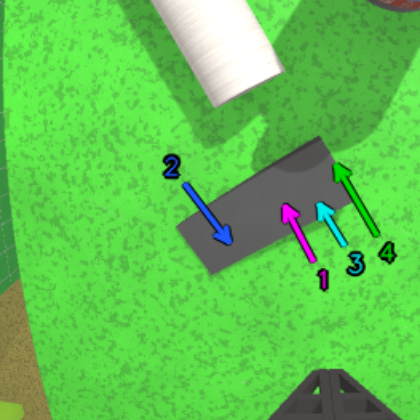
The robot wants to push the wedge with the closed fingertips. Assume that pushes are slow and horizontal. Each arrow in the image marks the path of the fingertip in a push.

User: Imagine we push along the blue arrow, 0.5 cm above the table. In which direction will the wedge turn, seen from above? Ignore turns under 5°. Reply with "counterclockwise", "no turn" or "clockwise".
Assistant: counterclockwise
